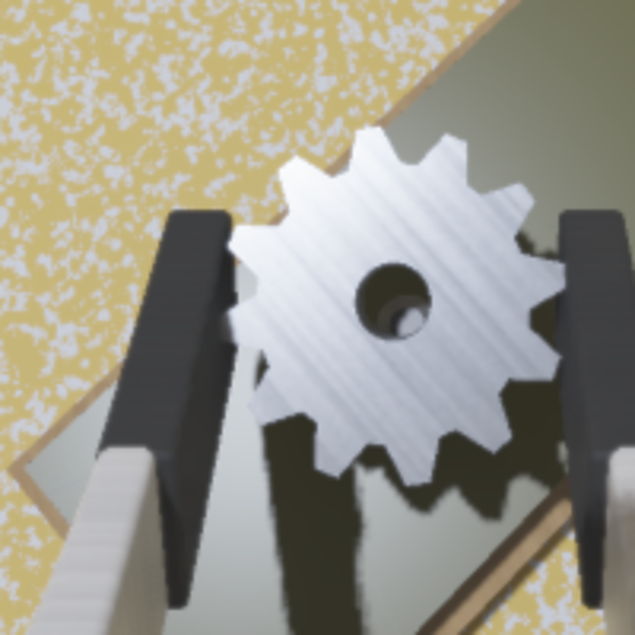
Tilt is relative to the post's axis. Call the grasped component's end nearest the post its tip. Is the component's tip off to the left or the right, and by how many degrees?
The left, 2.0°
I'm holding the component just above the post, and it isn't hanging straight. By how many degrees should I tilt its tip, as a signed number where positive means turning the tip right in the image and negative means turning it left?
2.0°
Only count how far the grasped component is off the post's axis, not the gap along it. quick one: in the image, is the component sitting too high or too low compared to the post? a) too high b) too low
a
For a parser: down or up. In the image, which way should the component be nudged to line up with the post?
down
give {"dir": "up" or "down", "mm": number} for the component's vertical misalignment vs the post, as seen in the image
{"dir": "up", "mm": 2.4}
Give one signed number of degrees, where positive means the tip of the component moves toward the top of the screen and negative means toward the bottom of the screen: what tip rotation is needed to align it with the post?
-7.8
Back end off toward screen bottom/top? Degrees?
Toward screen bottom, 7.8°
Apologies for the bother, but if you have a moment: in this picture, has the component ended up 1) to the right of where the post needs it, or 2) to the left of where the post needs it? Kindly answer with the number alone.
2
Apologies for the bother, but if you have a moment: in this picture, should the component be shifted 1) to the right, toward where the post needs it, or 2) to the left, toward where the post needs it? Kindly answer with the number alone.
1
